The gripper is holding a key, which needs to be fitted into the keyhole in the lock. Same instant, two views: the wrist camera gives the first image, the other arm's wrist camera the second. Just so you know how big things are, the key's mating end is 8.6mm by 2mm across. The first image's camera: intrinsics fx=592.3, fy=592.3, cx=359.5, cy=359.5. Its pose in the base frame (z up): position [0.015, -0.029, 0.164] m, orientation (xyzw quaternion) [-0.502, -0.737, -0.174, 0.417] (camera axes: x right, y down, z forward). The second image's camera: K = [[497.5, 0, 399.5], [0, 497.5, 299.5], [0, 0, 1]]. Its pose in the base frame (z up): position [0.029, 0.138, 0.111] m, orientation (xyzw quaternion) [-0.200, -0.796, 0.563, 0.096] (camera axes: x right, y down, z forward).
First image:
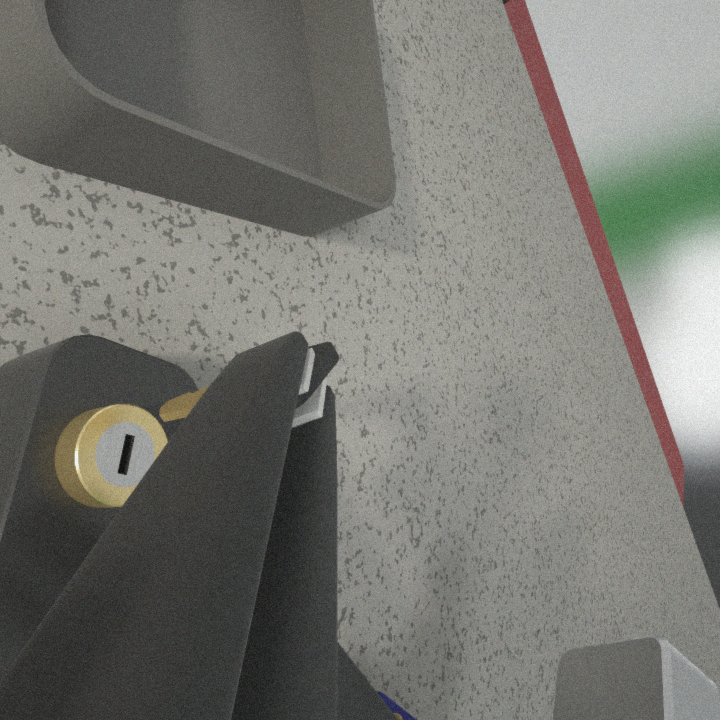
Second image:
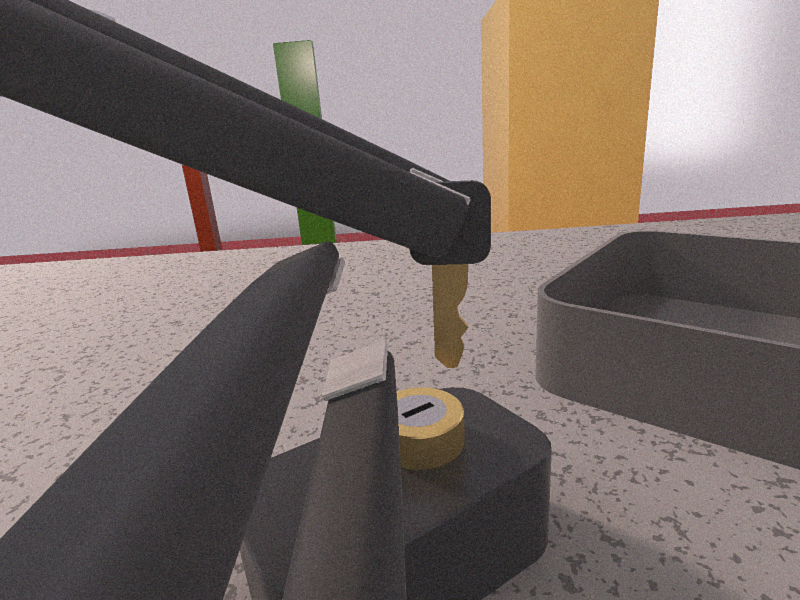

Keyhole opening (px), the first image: (126, 454)
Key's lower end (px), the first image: (166, 408)
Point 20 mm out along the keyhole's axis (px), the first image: (179, 447)
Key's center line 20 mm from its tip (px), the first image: (224, 394)
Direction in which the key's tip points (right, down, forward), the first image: [-0.79, 0.19, 0.59]
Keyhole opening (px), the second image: (418, 410)
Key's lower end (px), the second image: (452, 365)
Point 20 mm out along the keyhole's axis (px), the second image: (413, 339)
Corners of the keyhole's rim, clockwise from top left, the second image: (400, 414), (429, 401), (435, 405), (405, 418)
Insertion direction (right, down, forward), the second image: [0.07, 0.93, 0.35]
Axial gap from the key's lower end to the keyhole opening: 0.0098 m
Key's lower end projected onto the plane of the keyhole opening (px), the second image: (453, 399)
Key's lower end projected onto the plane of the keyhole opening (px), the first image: (141, 412)
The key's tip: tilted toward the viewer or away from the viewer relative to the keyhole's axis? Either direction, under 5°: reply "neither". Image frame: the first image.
neither
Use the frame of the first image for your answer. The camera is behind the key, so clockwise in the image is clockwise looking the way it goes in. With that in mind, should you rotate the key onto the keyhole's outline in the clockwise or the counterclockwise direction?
Rotate it in the counterclockwise direction.
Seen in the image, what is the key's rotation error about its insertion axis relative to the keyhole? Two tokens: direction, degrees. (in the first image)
clockwise 37.1
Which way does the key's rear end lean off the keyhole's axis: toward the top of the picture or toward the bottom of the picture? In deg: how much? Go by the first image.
1.4° up
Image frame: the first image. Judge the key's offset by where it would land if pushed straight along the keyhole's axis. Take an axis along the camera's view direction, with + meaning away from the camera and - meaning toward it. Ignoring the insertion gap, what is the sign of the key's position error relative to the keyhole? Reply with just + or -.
+
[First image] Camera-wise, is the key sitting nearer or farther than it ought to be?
farther
